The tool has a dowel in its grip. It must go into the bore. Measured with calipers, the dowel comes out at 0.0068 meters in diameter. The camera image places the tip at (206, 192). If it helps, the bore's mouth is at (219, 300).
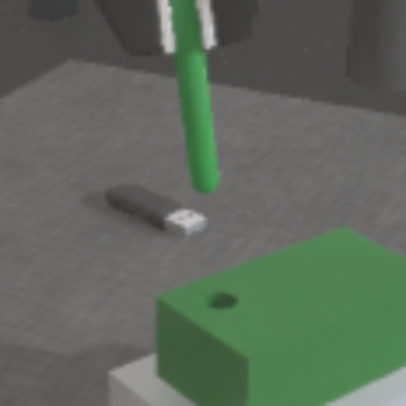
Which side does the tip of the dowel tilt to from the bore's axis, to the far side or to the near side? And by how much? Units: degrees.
far side, 1°

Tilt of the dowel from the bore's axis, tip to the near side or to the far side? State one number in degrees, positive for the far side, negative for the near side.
1

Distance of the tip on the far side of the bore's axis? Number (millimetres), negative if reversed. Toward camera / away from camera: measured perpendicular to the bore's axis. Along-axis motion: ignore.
-1

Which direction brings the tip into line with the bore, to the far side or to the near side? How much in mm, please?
far side, 1 mm

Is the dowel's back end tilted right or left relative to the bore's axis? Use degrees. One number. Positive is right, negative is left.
-7

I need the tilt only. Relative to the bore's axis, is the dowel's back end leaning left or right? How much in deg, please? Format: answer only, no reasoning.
left, 7°

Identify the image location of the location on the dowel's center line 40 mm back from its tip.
(186, 32)

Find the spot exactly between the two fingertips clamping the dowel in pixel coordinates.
(187, 44)

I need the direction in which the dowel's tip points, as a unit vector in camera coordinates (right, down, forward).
[0.09, 0.86, 0.50]

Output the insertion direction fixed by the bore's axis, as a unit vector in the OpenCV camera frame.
[-0.03, 0.88, 0.48]

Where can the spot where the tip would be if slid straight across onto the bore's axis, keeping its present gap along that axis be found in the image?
(221, 191)

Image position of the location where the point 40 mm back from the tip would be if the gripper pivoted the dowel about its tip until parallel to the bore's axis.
(207, 30)

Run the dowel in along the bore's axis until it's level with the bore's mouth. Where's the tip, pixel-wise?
(204, 301)
